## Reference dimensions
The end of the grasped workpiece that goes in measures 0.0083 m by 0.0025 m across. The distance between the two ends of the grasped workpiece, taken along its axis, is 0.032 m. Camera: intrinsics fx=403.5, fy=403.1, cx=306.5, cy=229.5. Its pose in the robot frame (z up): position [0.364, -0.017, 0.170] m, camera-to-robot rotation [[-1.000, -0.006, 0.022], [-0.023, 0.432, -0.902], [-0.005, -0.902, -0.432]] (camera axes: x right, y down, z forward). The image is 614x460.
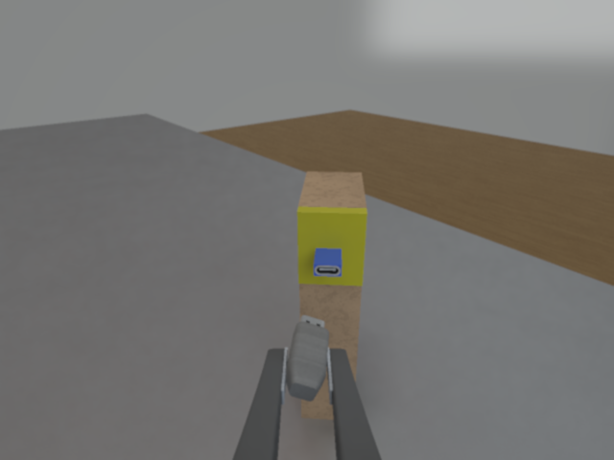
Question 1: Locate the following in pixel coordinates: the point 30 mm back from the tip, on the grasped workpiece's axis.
(303,386)
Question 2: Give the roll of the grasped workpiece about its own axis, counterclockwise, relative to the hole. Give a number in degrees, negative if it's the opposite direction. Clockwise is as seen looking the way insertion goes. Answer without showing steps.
-17
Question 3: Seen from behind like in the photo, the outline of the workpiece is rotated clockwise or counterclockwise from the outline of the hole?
clockwise
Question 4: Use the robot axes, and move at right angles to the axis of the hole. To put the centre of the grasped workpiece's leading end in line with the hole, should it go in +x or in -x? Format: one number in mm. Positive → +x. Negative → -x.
-4.1
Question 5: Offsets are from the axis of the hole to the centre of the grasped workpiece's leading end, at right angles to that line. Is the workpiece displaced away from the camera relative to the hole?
Yes
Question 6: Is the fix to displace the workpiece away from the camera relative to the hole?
No
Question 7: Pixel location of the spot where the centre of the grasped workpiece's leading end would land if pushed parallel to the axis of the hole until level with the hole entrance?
(317,274)
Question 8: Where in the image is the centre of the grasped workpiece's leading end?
(312,320)
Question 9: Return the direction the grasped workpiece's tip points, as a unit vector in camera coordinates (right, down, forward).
[0.10, -0.40, 0.91]
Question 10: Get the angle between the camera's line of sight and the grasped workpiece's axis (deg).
36 degrees
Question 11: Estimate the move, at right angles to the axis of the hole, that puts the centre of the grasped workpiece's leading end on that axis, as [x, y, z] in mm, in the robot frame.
[-4.1, 0.2, 2.0]
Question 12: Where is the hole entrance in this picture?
(327,270)
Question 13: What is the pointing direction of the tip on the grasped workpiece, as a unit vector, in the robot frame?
[-0.07, -1.00, -0.04]
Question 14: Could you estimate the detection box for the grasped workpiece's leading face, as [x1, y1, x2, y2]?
[301, 314, 324, 325]
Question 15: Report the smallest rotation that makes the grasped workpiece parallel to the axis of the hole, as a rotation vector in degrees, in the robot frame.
[-2, 0, 1]
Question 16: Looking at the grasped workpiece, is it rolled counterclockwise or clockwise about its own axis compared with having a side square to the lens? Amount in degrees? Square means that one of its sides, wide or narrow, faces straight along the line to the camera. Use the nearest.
Clockwise, 10 degrees
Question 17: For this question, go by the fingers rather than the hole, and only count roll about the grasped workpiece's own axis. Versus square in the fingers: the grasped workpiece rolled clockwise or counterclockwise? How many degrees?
Clockwise, 17 degrees
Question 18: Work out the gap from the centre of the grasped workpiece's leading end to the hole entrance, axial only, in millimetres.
29.4 mm
